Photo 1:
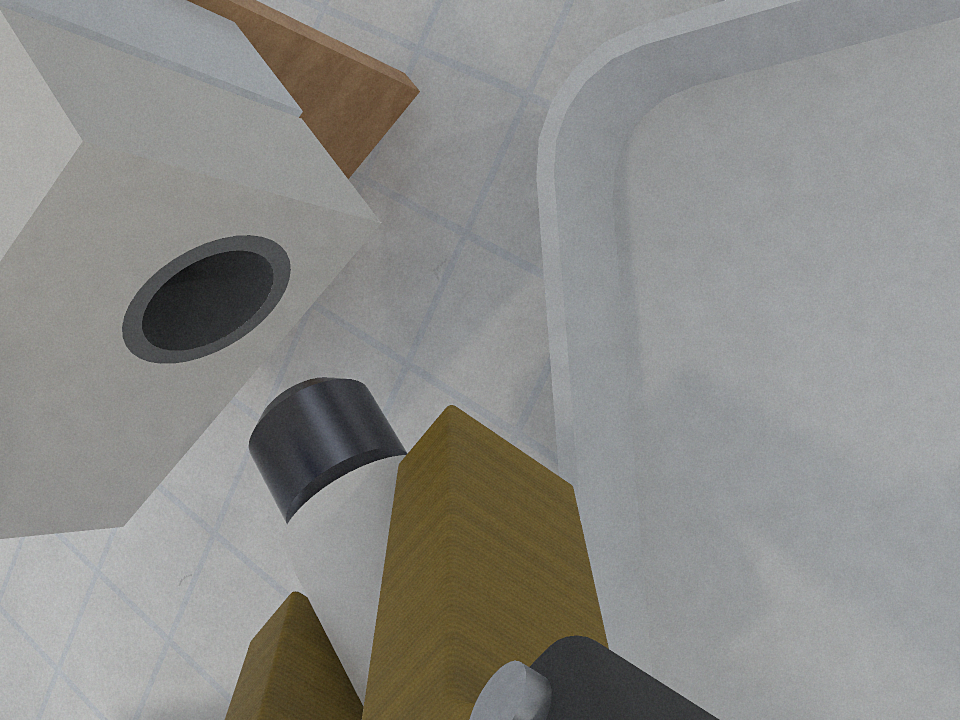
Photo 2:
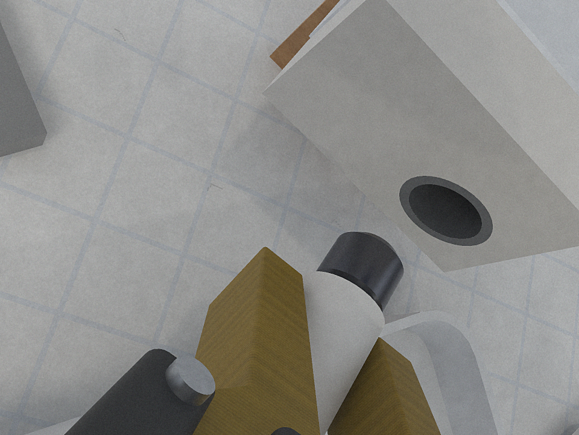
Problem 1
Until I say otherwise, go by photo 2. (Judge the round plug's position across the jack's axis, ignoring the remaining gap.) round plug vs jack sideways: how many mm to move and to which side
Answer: 7.7 mm, right
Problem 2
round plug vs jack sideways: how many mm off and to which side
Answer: 7.7 mm, left
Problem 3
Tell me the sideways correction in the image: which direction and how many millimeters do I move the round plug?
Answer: Right, 7.7 mm
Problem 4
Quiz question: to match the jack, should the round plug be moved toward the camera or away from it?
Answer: Toward it
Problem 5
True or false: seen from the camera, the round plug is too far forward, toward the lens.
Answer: False
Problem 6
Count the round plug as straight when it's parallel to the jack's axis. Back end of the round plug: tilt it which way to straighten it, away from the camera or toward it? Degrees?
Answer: Away from the camera, 5°
